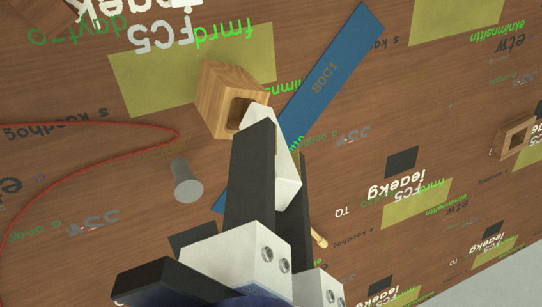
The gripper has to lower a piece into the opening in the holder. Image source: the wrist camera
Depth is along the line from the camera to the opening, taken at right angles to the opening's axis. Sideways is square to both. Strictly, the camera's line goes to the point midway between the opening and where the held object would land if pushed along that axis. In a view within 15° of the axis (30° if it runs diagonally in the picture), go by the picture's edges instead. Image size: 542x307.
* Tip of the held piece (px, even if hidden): (255, 117)
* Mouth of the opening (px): (242, 115)
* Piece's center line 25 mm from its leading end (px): (265, 149)
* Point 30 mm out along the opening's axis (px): (263, 142)
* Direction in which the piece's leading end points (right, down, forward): [-0.21, -0.63, 0.75]
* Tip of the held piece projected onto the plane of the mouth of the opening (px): (246, 106)

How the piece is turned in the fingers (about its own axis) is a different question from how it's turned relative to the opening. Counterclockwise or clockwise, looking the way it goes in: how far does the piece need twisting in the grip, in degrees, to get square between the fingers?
clockwise, 29 degrees

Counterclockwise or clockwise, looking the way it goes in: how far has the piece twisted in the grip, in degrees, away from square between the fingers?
counterclockwise, 29 degrees

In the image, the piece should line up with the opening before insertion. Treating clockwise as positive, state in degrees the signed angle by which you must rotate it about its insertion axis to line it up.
-7°

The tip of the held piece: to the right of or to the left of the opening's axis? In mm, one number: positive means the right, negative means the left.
4.5

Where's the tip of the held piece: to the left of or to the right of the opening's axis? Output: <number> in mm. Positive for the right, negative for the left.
4.5
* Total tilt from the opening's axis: 13 degrees
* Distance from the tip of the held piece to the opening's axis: 5.3 mm
